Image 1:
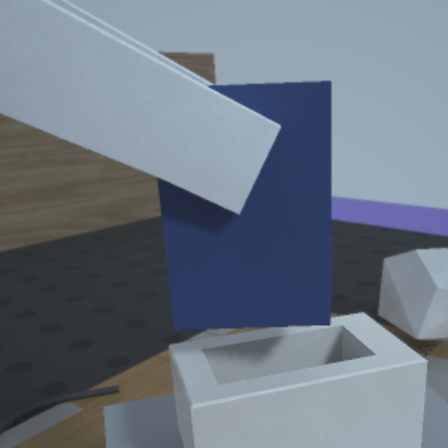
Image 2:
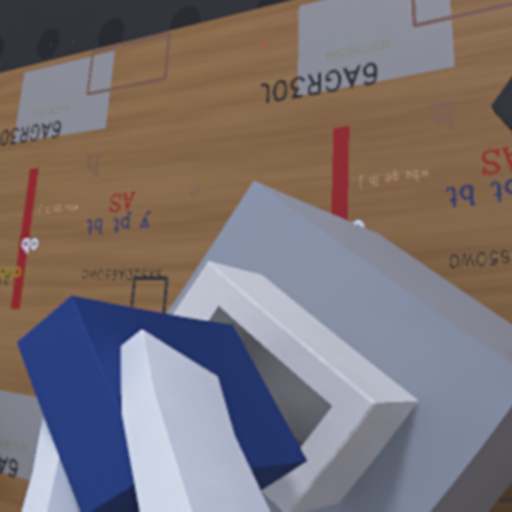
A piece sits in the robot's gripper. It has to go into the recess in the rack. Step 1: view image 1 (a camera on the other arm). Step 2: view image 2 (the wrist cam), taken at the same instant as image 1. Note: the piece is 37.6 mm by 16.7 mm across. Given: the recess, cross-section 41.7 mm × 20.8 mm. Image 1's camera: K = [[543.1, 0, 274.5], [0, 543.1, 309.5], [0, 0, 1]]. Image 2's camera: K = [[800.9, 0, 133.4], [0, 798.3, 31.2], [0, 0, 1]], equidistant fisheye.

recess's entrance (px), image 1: [287, 352]
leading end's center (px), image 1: [254, 314]
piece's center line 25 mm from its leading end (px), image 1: [248, 217]
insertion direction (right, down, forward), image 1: [0.04, 0.93, 0.37]
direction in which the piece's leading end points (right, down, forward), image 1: [0.04, 0.93, 0.37]
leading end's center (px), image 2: [242, 410]
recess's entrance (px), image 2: [248, 386]
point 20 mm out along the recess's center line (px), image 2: [201, 384]
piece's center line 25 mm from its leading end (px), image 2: [175, 409]
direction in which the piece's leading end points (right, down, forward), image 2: [0.64, 0.37, 0.67]
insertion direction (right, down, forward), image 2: [0.64, 0.37, 0.67]
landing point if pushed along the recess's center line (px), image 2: [268, 410]
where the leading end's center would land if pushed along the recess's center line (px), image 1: [256, 355]

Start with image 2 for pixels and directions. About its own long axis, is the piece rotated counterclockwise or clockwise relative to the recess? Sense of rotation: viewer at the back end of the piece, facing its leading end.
clockwise

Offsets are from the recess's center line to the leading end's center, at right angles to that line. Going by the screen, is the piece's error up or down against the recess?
The error is down on the screen.

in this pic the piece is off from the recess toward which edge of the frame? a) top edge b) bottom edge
b

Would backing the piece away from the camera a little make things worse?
No

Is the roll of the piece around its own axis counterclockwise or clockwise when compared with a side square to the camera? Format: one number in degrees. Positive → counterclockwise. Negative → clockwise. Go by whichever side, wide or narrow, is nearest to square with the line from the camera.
32
